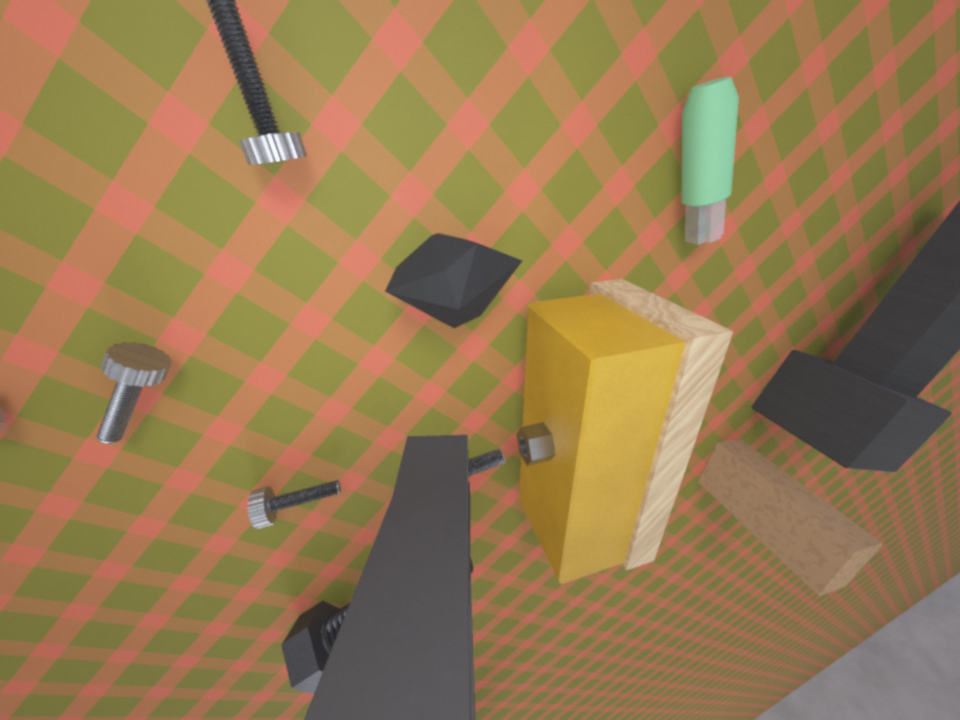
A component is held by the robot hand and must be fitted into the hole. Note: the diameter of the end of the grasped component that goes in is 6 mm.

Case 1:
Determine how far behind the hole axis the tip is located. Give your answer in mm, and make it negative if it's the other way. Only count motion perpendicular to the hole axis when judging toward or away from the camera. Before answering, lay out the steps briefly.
Tip at [501, 456], hole at [523, 446]
Gap along the axis ≈ 9.7 mm
Pushed straight in, it lands at [525, 450]
Its miss has a component of 1.3 px toward the viewer
Scale that way ≈ 0.85 px/mm
Offset = 1.3 / 0.85 = 1.5 mm
Answer: -1.5
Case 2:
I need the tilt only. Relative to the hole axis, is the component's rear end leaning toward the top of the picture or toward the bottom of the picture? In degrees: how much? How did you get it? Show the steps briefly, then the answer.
Tip at [501, 456]
10 mm back along its center line: [475, 465]
If it were straight, that would be at [474, 462]
The difference has a component of 2.9 px toward the bottom of the picture
At about 2.93 px/mm, that's 2.9 / 2.93 = 1.0 mm
Its rear end leans asin(1.0 / 10) = 6° that way, so its tip points toward the top of the picture
Answer: 6° down
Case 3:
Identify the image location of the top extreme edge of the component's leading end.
[498, 448]
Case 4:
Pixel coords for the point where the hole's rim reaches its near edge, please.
[526, 445]
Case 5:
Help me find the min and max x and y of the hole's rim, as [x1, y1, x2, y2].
[519, 436, 527, 456]
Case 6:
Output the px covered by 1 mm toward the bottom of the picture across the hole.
2.8
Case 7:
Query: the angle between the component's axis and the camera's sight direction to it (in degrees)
71
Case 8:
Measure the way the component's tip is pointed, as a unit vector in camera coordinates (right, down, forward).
[0.91, -0.23, 0.34]
